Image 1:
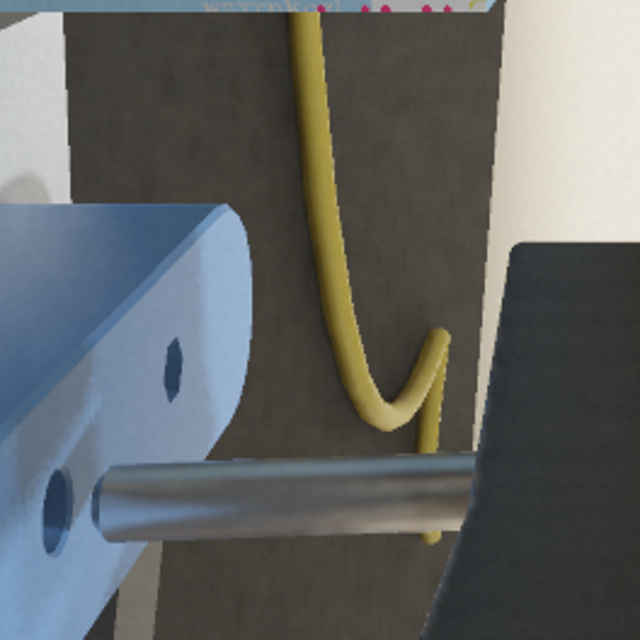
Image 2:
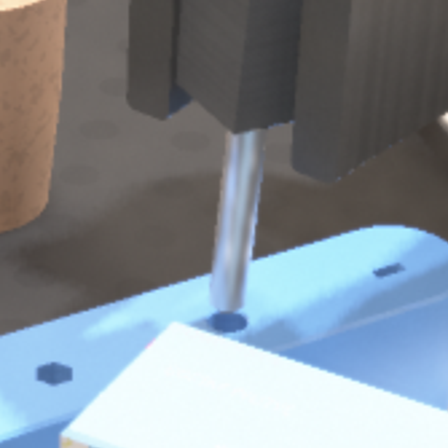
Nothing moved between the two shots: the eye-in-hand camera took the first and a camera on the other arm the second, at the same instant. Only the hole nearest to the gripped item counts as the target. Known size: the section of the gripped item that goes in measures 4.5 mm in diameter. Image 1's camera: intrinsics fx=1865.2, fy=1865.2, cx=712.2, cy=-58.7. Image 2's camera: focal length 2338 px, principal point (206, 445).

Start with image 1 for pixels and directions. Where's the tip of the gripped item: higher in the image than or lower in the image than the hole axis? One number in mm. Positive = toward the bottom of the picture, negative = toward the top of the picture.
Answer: -0.4
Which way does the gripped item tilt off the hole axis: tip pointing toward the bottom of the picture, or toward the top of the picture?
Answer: Down
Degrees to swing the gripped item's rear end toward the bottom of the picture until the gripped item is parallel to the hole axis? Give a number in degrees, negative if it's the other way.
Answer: 2
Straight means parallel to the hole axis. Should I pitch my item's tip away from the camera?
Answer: No.
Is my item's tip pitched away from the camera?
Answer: Yes.
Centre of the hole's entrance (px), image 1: (58, 511)
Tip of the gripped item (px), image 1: (100, 504)
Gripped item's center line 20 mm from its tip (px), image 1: (432, 491)
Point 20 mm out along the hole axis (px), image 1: (394, 511)
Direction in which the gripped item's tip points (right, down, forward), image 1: [-1.00, 0.05, 0.03]
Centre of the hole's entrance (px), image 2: (227, 320)
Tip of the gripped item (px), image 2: (226, 306)
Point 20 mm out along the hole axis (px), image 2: (237, 176)
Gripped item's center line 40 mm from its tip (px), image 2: (262, 7)
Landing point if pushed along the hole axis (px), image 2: (225, 322)
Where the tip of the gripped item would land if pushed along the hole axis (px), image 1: (61, 504)
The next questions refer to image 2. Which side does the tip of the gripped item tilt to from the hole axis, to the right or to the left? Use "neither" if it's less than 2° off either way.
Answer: Left
